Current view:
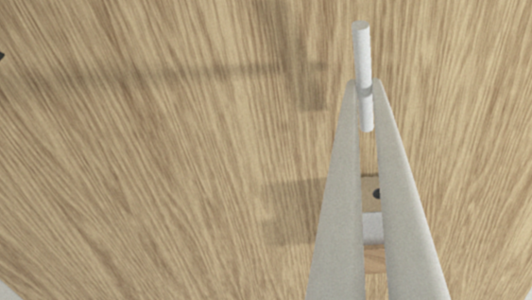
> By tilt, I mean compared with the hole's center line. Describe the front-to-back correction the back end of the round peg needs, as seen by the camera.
Leaning away from the camera
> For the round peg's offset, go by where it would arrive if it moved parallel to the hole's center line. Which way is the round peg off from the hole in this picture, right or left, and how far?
Left, 5 mm
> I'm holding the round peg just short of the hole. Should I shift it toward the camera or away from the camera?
I should shift it toward the camera.
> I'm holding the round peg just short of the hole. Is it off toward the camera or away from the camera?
It's off away from the camera.
